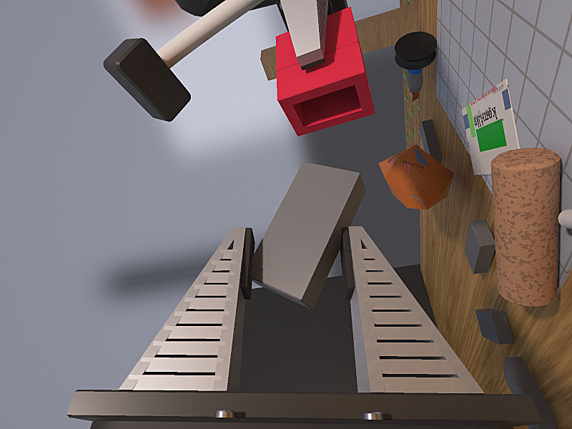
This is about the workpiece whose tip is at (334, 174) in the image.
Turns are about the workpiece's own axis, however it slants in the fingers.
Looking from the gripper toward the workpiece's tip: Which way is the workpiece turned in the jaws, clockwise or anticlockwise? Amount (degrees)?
Anticlockwise, 22 degrees
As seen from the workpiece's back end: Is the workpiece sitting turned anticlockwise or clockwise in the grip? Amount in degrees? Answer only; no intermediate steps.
Anticlockwise, 22 degrees
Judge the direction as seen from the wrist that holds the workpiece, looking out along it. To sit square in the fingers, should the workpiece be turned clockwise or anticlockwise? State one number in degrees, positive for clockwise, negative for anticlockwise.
+22
